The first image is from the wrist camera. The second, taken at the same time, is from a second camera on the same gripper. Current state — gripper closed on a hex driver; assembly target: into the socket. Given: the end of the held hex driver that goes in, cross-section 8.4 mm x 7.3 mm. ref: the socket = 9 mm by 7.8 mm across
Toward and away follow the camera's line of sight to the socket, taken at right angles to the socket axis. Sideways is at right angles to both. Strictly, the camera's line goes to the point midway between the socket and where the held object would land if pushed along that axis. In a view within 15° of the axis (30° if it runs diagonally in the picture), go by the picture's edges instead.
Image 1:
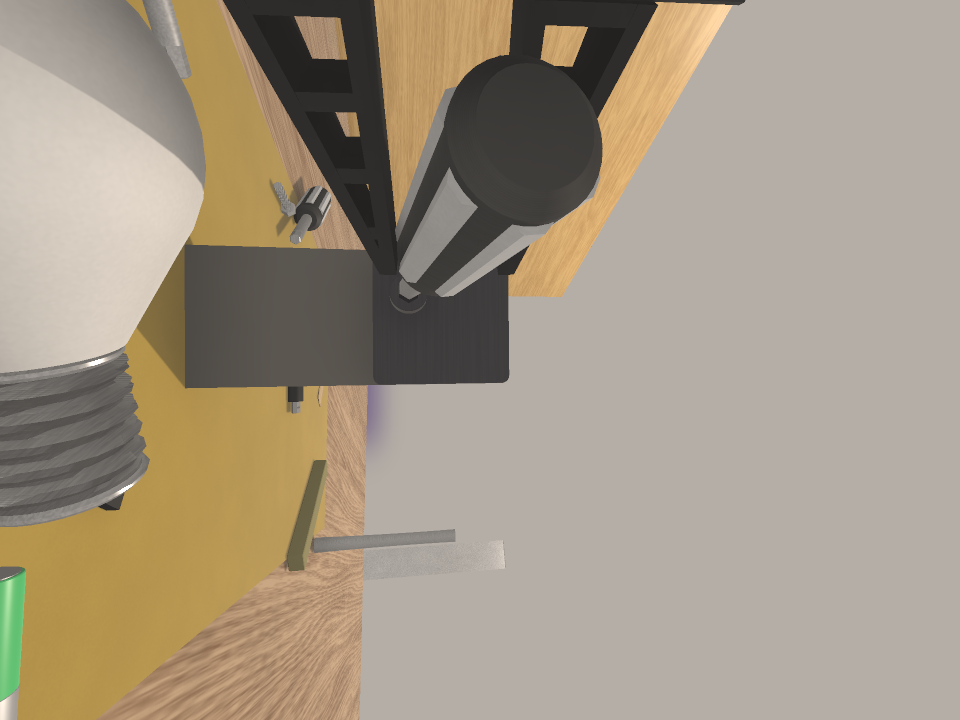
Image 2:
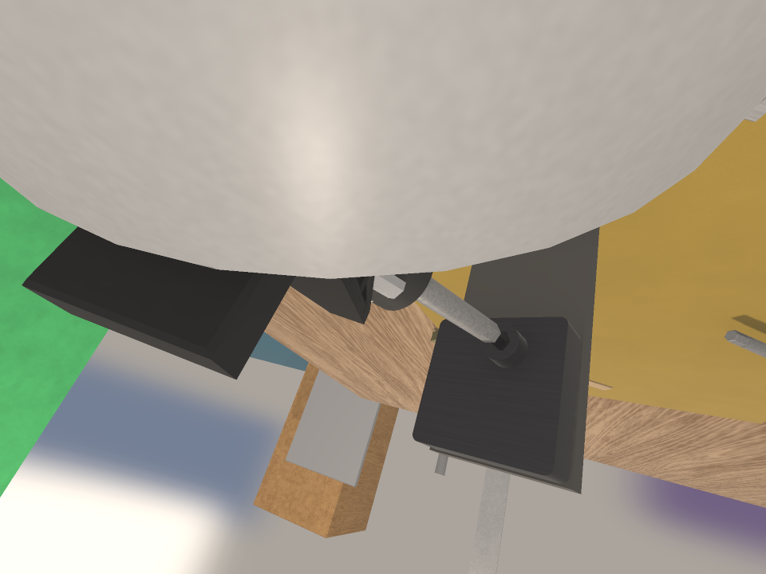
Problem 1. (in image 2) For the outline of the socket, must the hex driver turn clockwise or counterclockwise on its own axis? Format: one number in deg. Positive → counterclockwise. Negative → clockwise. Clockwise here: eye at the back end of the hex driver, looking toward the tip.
0

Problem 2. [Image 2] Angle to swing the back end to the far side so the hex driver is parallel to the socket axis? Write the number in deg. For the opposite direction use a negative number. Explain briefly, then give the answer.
If it were straight, the hex driver would be seen about 36° from end-on
It's seen about 32° from end-on
Its back end leans 36 - 32 = 4° to the near side, so its tip points to the far side
=> 4

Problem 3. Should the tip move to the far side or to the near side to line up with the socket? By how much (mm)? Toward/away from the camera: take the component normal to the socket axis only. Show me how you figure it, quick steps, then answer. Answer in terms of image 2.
Tip at (491, 333), socket at (499, 340)
Gap along the axis ≈ 7.1 mm
Pushed straight in, it lands at (499, 341)
Its miss has a component of 0.2 px to the near side
Scale that way ≈ 2.22 px/mm
Offset = 0.2 / 2.22 = 0.1 mm
=> Far side, 0.1 mm

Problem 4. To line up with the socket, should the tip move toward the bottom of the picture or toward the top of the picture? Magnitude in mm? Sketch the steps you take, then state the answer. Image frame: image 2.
Tip at (491, 333), socket at (499, 340)
Gap along the axis ≈ 7.1 mm
Pushed straight in, it lands at (499, 341)
Its miss has a component of 0.1 px toward the bottom of the picture
Scale that way ≈ 2.57 px/mm
Offset = 0.1 / 2.57 = 0.0 mm
=> 0.0 mm

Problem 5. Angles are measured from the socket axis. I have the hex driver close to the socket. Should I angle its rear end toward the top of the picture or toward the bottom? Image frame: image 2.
Top

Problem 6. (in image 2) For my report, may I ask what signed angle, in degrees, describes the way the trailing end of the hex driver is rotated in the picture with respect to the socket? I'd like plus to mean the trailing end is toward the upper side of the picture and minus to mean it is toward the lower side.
-5°

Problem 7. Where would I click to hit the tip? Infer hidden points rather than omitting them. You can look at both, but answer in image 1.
(409, 288)

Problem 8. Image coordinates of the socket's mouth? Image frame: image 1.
(408, 291)

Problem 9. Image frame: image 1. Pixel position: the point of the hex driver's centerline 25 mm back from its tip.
(418, 276)

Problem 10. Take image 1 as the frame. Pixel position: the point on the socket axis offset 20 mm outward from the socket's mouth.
(409, 283)

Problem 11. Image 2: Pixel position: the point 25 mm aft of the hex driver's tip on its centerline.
(456, 310)

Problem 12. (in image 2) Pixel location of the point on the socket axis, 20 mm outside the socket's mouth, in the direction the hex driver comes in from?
(474, 318)

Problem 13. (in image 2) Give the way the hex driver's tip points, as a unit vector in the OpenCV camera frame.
[0.65, 0.39, 0.65]

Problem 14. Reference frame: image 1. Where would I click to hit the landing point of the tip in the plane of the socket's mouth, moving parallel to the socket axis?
(408, 291)

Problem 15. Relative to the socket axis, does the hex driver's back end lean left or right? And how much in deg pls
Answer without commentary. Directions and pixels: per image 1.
Right, 7°
